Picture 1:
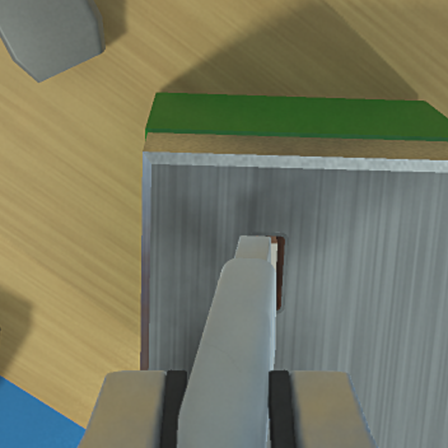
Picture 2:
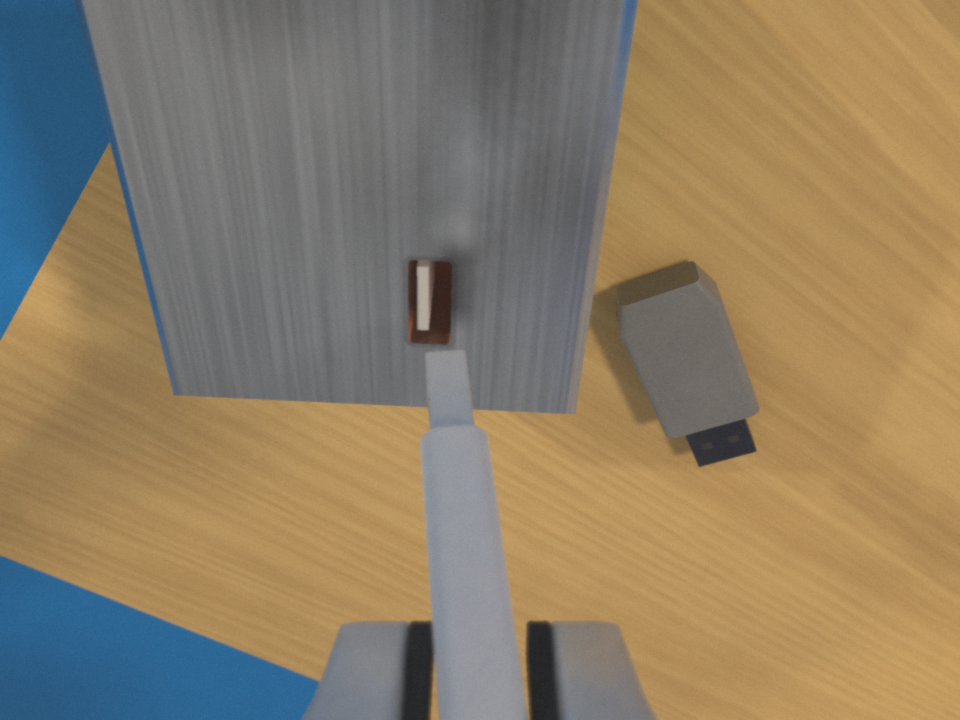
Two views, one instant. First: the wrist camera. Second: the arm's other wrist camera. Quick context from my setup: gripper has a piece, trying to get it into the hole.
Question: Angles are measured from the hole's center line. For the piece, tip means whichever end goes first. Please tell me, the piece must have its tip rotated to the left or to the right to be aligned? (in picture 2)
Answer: To the right.
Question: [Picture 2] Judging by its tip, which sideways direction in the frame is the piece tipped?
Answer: Left
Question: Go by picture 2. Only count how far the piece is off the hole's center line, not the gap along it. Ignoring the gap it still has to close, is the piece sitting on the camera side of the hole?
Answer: No
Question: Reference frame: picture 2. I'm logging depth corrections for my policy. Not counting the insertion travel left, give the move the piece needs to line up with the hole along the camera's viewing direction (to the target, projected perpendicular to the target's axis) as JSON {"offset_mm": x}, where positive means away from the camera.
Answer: {"offset_mm": -4}
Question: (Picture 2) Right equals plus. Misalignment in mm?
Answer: 3 mm
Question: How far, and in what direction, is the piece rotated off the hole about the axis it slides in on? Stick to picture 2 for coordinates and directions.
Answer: 2 degrees counterclockwise
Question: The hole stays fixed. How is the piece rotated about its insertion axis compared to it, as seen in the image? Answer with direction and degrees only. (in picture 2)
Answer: counterclockwise 2 degrees
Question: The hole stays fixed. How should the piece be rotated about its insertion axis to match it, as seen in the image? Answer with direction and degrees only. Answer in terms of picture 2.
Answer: clockwise 2 degrees
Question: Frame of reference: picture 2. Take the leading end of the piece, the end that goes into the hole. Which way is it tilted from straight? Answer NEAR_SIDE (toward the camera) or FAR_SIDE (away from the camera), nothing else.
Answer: NEAR_SIDE
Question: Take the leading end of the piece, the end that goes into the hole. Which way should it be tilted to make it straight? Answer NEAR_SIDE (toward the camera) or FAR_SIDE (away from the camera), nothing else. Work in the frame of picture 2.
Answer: FAR_SIDE
